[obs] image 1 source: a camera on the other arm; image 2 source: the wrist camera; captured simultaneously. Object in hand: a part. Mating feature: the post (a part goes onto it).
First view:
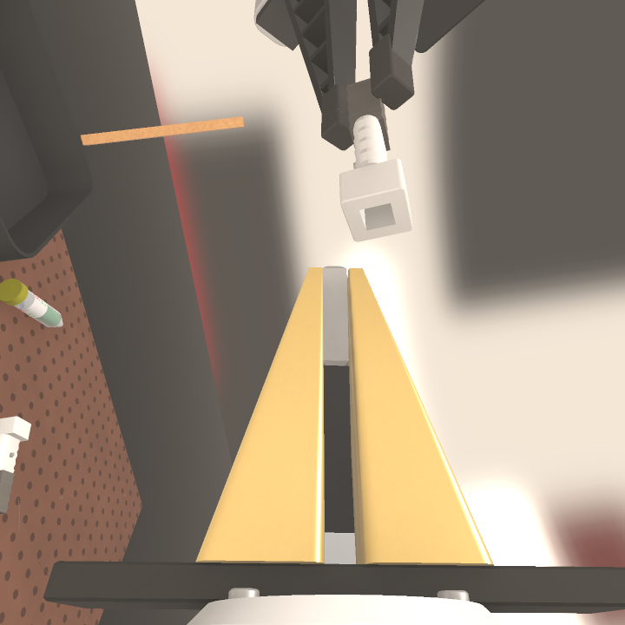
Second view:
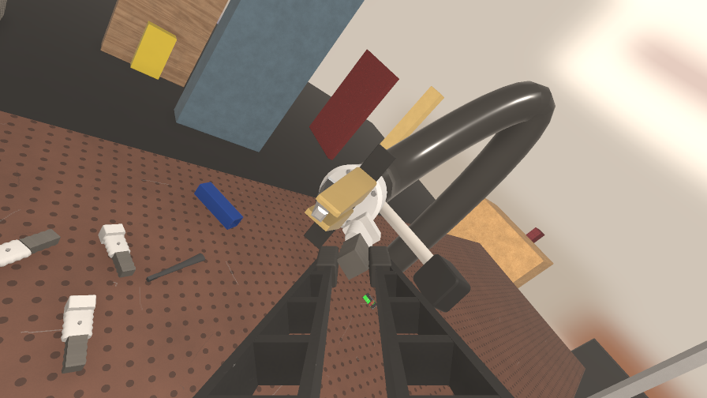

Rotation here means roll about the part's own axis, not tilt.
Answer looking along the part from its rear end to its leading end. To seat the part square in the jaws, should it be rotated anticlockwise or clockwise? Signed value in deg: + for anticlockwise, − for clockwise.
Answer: -32
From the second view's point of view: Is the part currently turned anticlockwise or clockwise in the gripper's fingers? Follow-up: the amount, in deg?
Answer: anticlockwise, 32°
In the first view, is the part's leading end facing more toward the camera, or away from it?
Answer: toward
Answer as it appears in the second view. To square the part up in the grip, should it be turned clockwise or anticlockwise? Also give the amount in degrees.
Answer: clockwise, 32°
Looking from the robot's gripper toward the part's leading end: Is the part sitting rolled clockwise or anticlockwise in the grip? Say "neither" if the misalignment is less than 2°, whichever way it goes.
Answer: anticlockwise
